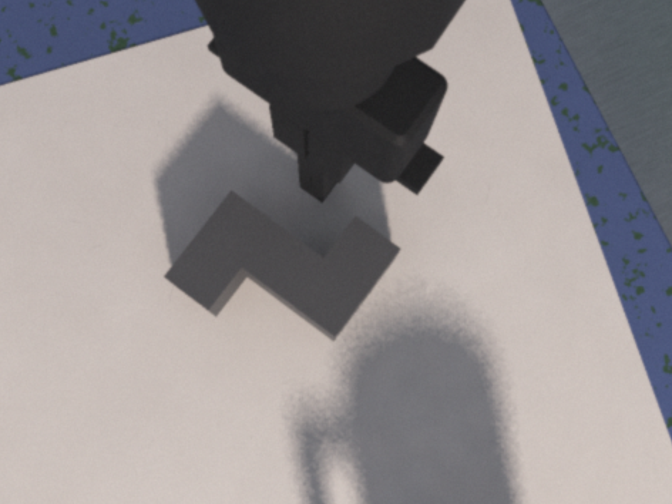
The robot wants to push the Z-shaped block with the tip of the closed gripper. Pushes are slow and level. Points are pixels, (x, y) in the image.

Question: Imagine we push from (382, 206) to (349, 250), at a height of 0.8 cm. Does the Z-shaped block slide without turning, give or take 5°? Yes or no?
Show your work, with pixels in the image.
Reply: In the image, it goes mostly down.
The center of mass is at (283, 267).
The push's line passes right of the center of mass.
Pushing down, right of the center of mass, turns it clockwise.
Answer: No
